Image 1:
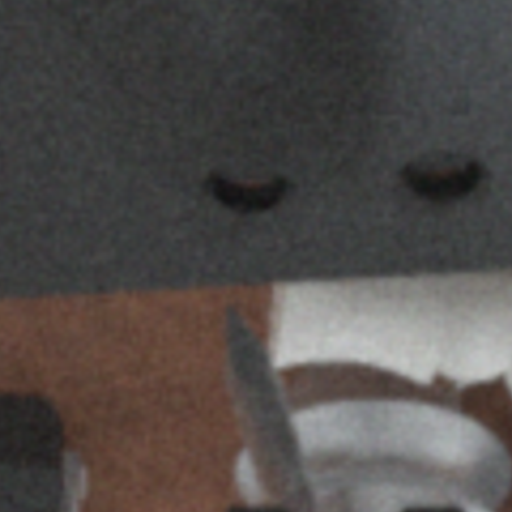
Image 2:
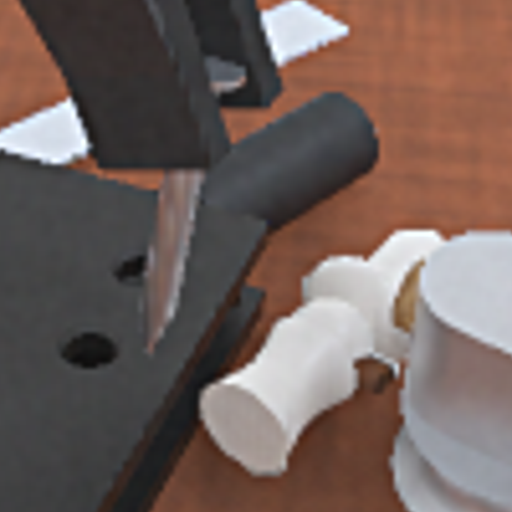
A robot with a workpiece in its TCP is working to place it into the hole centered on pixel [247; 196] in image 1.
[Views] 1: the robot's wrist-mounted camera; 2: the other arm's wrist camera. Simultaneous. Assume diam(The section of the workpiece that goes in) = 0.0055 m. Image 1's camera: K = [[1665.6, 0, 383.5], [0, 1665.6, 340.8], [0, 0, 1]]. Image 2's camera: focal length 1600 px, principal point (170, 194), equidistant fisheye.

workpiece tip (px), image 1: (229, 306)
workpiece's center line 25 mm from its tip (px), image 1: (290, 498)
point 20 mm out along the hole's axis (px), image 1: (239, 349)
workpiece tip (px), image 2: (147, 354)
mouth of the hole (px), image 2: (89, 345)
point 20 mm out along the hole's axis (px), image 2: (86, 248)
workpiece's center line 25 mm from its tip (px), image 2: (176, 207)
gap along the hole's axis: 5 mm
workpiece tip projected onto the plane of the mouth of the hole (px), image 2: (147, 380)
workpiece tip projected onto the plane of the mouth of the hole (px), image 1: (231, 267)
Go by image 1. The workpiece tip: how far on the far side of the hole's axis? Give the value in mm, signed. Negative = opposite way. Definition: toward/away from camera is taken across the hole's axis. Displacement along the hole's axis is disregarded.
12
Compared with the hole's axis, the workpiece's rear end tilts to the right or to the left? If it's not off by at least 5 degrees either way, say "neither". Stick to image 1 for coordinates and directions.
right
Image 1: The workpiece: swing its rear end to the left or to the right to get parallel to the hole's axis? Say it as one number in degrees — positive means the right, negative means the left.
-17
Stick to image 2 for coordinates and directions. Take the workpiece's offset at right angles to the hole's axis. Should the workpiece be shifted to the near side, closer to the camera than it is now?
No
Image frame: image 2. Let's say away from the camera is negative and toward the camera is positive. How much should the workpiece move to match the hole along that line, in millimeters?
-8 mm
